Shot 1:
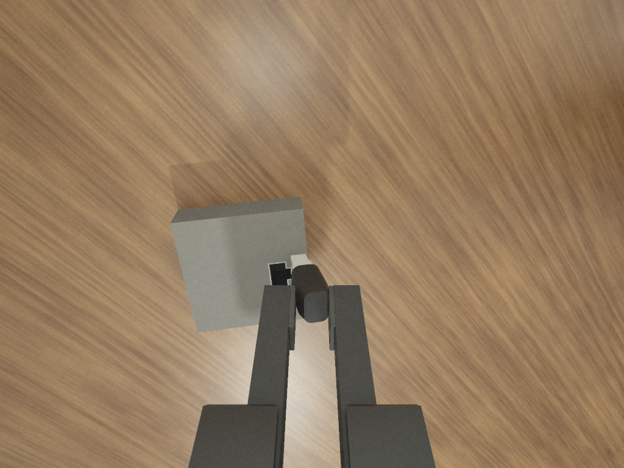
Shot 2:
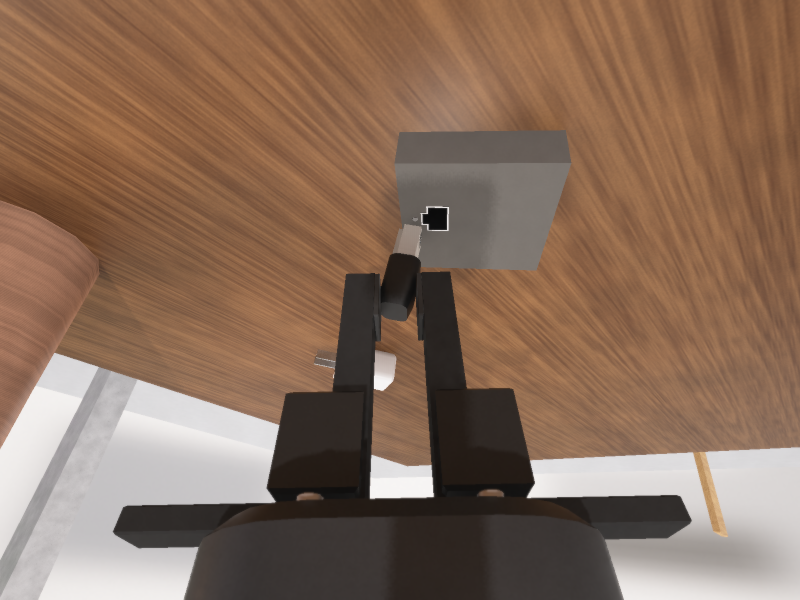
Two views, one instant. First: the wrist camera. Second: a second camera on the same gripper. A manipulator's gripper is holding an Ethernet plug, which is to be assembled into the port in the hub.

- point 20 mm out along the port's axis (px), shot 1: (280, 299)
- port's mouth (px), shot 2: (437, 219)
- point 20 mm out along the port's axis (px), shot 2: (434, 260)
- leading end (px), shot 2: (413, 234)
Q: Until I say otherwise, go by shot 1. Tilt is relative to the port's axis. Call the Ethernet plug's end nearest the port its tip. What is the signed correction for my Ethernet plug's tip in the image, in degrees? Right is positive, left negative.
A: 6.6°
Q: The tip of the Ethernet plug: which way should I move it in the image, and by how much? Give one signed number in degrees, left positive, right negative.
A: -6.6°
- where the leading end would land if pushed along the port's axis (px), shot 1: (297, 262)
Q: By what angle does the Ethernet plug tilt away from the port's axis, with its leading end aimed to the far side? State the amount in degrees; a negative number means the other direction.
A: 2.2
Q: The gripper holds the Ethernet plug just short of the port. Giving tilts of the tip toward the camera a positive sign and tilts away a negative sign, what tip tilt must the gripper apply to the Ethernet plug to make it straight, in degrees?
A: +2.2°
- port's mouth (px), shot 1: (278, 275)
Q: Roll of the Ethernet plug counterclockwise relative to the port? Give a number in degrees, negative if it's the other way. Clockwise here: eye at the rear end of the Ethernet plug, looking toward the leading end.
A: -4.1
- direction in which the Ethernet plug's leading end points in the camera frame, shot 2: [0.21, -0.86, 0.47]
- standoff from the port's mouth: 3.3 mm
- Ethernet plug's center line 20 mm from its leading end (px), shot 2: (402, 276)
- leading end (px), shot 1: (298, 266)
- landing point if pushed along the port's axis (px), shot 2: (413, 228)
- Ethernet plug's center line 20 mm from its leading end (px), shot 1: (307, 287)
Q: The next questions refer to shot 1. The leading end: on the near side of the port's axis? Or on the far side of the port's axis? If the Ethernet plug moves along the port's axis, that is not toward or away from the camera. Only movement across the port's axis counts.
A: near side
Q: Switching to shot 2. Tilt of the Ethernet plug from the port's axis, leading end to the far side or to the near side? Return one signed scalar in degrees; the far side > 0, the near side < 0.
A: -2.9
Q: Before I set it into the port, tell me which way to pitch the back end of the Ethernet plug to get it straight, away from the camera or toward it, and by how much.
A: Toward the camera by 2.9°
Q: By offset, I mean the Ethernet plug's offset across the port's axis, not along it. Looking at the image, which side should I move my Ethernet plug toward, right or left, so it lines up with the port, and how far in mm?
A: Right, 8.9 mm
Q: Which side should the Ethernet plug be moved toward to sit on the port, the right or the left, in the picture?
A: right
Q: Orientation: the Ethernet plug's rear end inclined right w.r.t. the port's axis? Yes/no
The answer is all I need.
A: no
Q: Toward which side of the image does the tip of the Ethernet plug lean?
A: Right
